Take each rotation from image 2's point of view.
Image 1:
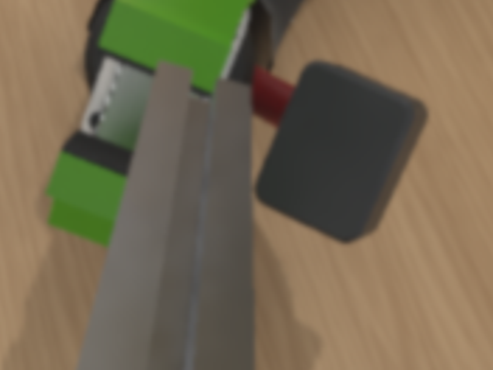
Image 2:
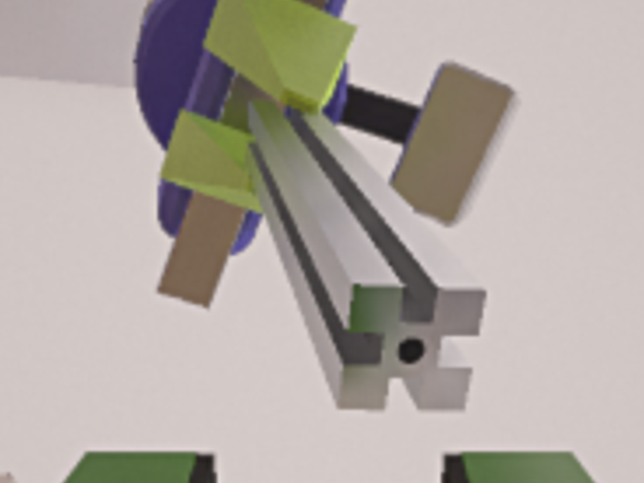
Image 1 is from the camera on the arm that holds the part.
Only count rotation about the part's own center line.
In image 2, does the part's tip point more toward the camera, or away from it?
toward
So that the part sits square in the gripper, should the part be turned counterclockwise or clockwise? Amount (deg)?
clockwise, 17 deg
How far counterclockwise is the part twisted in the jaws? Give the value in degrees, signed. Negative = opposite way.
+17
